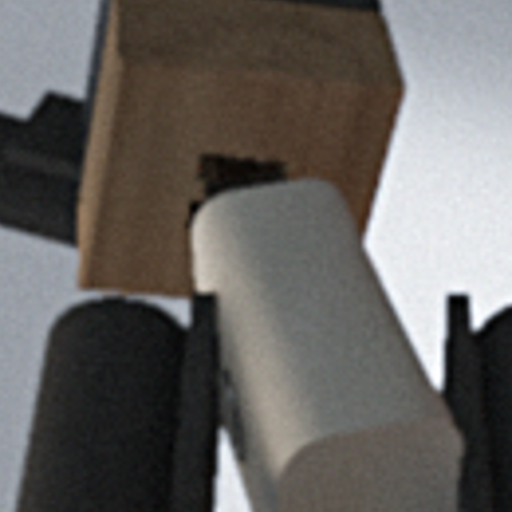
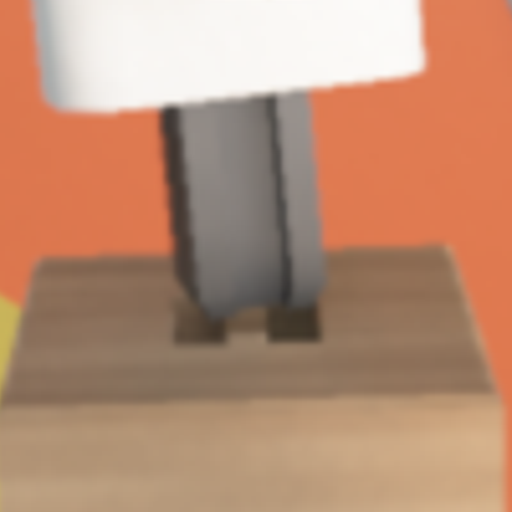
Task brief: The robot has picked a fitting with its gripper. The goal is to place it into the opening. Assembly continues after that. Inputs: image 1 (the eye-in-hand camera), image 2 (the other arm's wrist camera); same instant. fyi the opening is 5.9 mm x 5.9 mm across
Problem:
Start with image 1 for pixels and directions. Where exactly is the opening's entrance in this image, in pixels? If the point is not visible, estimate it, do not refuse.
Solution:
(238, 195)
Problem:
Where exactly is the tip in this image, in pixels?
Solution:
(241, 204)
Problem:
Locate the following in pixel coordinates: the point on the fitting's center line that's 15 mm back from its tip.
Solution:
(296, 345)
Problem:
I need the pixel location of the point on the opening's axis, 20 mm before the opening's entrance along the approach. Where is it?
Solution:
(263, 407)
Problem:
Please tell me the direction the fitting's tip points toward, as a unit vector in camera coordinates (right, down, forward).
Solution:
[-0.23, -0.44, 0.87]
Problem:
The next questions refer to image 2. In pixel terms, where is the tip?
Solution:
(251, 303)
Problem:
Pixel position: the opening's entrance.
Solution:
(244, 318)
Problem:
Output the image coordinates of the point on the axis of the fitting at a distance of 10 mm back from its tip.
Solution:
(227, 58)
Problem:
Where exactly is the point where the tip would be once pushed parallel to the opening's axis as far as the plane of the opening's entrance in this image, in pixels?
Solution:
(251, 316)
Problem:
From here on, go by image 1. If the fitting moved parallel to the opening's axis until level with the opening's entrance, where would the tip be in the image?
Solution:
(240, 198)
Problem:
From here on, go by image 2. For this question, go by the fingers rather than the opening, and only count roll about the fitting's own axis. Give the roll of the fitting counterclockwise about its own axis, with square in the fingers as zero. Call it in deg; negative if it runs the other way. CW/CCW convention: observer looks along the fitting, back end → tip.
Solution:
1
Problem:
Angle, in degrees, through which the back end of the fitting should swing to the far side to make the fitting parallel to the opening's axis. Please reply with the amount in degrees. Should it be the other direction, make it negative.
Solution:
-8
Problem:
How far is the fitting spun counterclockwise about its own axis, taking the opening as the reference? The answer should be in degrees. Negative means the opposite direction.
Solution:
13
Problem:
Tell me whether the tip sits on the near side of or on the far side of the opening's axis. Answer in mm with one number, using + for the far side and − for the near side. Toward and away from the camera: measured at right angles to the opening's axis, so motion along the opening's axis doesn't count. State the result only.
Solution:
0.2
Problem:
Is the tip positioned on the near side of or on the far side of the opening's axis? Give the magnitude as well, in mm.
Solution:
far side, 0.2 mm
